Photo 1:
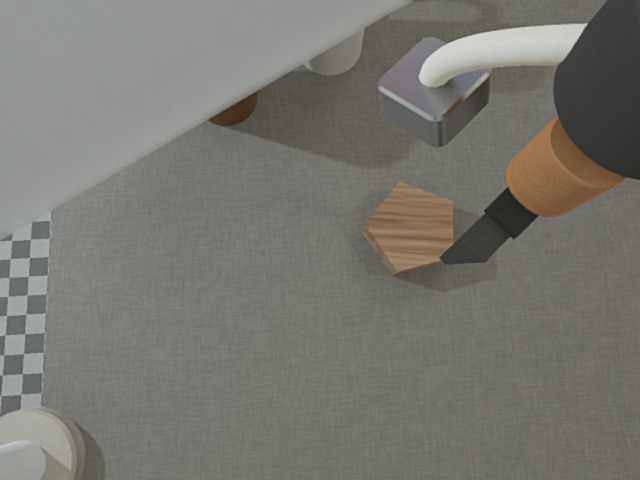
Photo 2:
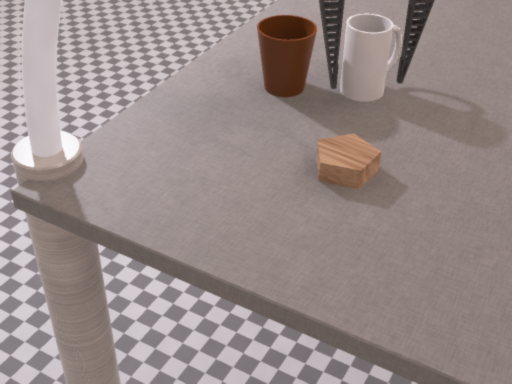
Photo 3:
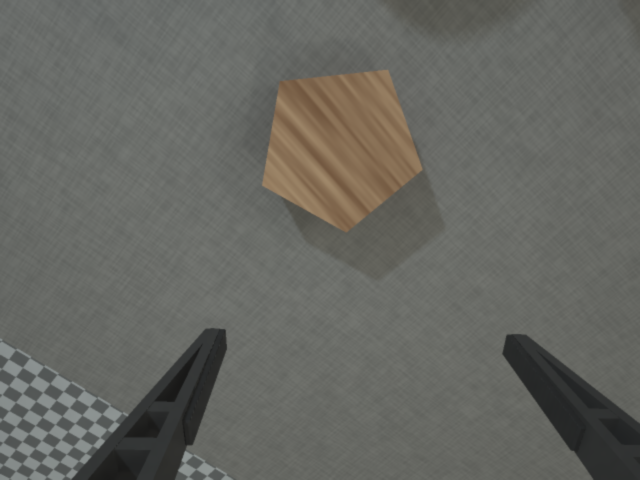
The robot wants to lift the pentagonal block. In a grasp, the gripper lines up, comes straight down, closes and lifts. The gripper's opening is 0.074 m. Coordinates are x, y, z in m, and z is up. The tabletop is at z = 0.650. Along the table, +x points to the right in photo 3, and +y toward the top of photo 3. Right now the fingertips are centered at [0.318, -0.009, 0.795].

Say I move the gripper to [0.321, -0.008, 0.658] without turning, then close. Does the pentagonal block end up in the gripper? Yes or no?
No

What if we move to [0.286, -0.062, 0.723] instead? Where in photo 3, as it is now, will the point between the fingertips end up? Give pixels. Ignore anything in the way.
[279, 346]

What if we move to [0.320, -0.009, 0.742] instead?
[357, 261]
